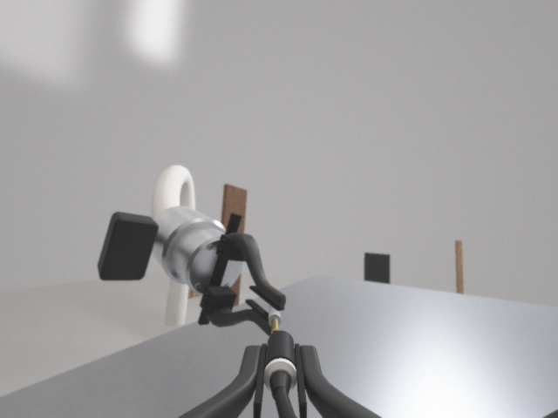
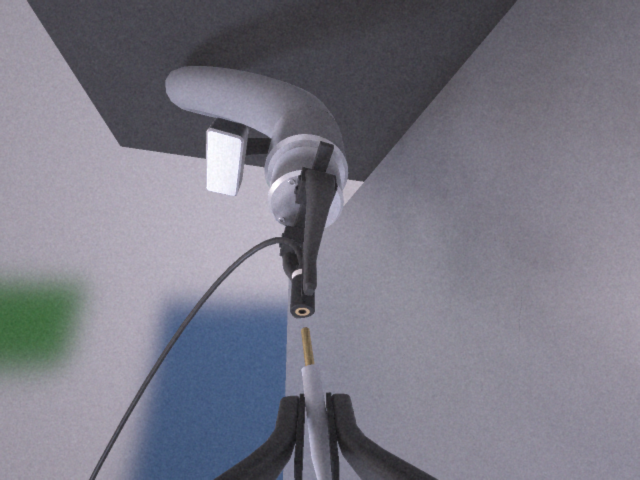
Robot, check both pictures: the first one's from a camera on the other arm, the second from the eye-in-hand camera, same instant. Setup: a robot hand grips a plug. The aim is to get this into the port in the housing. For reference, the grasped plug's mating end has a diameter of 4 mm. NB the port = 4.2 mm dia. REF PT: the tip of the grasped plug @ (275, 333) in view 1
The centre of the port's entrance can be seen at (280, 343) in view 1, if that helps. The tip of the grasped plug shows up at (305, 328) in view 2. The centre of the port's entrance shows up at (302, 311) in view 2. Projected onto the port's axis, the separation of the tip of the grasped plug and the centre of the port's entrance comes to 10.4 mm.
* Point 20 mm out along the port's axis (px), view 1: (280, 322)
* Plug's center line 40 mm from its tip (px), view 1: (274, 309)
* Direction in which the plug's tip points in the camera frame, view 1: [0.04, -0.13, -0.99]
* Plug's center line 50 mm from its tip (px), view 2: (323, 467)
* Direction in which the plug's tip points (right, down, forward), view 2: [-0.17, -0.67, 0.72]
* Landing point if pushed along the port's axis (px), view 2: (305, 308)
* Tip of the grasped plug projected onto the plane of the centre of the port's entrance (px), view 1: (274, 344)
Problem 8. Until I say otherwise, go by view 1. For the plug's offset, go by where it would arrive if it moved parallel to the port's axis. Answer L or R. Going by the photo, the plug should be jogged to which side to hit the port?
R
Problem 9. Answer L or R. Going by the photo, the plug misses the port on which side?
L
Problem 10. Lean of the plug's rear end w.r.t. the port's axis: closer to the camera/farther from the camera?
Farther
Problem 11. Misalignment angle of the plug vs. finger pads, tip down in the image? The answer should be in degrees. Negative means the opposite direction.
-7
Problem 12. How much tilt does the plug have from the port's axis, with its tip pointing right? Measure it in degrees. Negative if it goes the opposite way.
+2
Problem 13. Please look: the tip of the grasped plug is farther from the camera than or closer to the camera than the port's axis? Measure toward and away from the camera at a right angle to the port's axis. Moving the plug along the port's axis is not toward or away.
Farther
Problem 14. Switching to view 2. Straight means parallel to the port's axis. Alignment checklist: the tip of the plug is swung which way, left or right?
left
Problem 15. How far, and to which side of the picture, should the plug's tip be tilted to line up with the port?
8° to the right
